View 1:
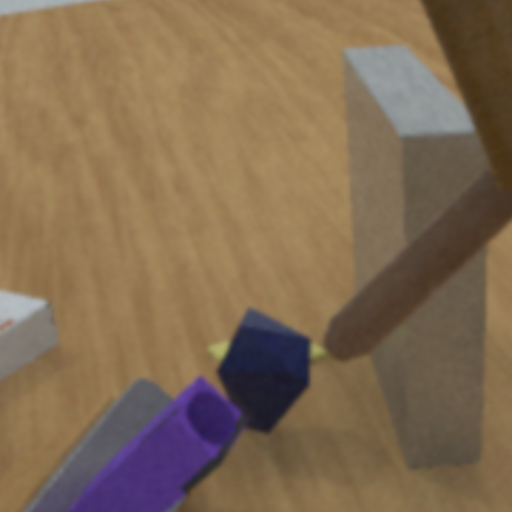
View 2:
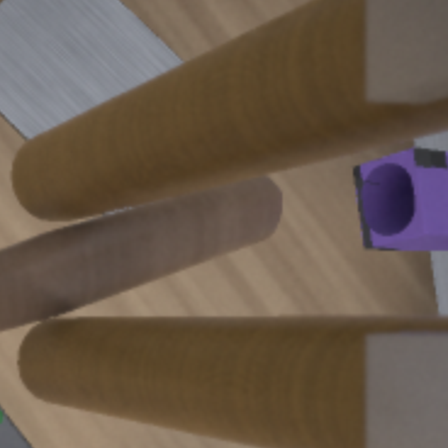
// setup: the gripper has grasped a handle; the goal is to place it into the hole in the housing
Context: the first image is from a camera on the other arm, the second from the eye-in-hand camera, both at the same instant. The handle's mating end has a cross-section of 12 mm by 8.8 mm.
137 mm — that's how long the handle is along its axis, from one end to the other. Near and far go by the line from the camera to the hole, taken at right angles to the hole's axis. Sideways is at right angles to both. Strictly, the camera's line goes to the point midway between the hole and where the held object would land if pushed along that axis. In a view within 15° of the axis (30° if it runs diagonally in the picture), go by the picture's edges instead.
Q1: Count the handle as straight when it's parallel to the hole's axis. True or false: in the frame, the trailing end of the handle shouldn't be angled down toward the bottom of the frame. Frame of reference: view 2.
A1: True
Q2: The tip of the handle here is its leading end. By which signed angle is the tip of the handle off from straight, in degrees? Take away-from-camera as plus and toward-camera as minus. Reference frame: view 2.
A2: +4°
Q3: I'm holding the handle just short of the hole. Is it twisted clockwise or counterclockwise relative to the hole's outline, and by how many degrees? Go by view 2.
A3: Clockwise, 20 degrees.
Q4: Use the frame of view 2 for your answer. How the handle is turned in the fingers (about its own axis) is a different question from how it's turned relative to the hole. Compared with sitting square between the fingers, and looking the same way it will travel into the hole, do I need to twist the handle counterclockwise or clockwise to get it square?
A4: counterclockwise
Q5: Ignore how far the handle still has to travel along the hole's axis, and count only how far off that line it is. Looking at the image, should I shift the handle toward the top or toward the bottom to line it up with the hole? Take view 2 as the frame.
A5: Shift it toward the top of the image.
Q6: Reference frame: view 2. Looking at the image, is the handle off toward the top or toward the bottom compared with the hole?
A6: It's off toward the bottom of the image.
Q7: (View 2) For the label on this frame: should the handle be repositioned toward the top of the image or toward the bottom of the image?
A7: Top
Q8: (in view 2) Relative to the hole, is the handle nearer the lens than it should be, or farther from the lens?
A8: Farther
